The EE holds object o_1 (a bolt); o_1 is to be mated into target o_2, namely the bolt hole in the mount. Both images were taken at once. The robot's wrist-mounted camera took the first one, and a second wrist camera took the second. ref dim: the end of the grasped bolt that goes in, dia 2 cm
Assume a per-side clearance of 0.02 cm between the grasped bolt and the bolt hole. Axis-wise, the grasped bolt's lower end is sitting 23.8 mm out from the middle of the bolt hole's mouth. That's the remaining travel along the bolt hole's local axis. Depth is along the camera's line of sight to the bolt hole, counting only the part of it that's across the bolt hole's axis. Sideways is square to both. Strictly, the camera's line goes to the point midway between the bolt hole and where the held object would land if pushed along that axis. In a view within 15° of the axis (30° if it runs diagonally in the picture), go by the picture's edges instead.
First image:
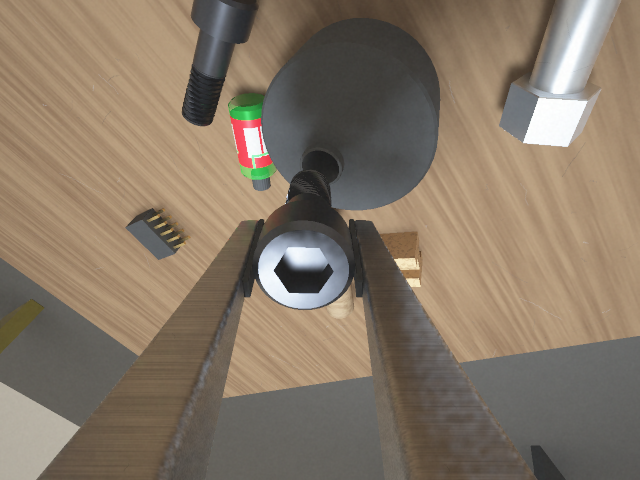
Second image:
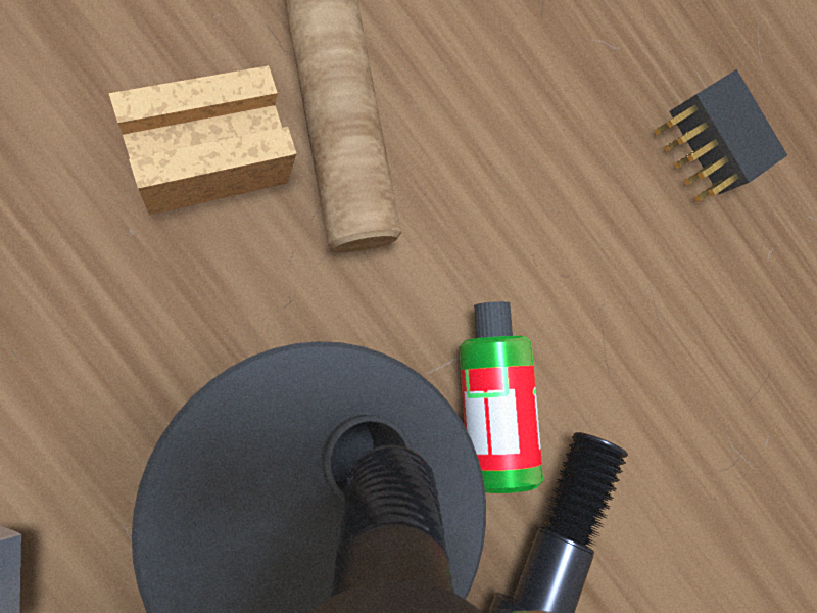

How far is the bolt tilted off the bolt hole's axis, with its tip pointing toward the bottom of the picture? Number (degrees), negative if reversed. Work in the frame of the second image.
-17.2
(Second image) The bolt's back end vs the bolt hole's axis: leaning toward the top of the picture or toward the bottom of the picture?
Down
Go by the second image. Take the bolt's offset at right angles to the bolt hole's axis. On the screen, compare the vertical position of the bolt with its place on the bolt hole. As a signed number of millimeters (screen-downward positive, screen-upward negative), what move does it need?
-2.8 mm
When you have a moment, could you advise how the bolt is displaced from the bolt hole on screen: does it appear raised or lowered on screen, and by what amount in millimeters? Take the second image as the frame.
Lowered, 2.8 mm
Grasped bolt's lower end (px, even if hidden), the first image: (309, 188)
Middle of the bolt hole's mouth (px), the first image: (320, 167)
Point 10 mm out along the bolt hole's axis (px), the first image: (315, 178)
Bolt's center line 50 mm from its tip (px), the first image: (306, 231)
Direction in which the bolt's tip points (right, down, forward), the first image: [0.00, -0.43, 0.90]
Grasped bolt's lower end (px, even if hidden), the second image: (390, 485)
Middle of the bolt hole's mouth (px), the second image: (370, 461)
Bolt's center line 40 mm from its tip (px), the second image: (392, 597)
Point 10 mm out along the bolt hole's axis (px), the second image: (379, 465)
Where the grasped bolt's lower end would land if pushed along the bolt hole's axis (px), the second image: (367, 472)
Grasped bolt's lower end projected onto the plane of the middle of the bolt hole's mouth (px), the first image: (321, 163)
